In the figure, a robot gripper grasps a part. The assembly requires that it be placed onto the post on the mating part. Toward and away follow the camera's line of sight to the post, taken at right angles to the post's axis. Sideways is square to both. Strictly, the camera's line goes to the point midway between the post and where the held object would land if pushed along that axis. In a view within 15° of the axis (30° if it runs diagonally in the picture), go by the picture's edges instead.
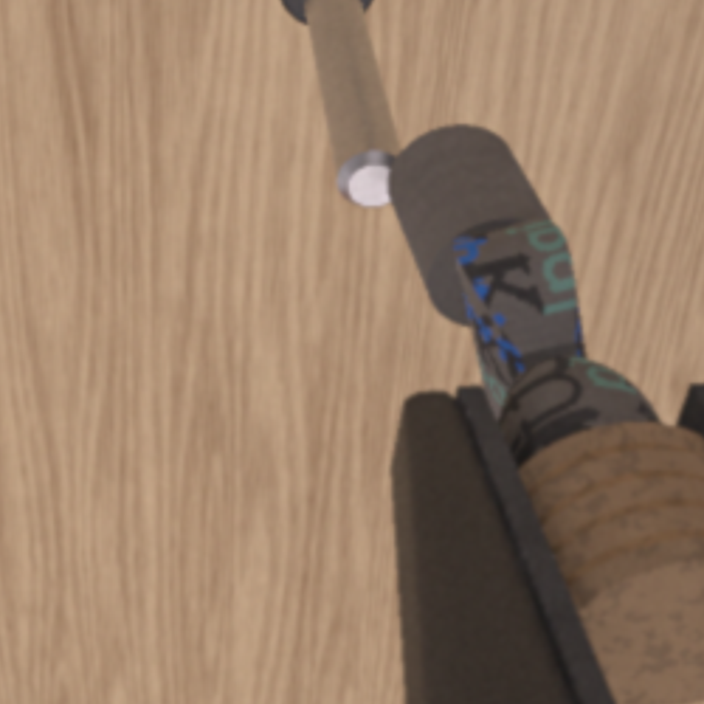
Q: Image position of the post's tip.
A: (374, 186)
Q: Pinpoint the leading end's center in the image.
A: (450, 176)
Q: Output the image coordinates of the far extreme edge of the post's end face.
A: (379, 205)
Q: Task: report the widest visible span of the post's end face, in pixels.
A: 51
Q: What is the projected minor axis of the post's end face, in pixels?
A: 40
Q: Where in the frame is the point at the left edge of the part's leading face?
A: (387, 194)
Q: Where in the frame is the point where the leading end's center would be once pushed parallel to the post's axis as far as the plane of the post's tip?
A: (446, 165)
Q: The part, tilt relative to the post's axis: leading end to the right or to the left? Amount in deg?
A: 5 degrees left
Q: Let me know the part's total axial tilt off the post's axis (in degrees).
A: 5
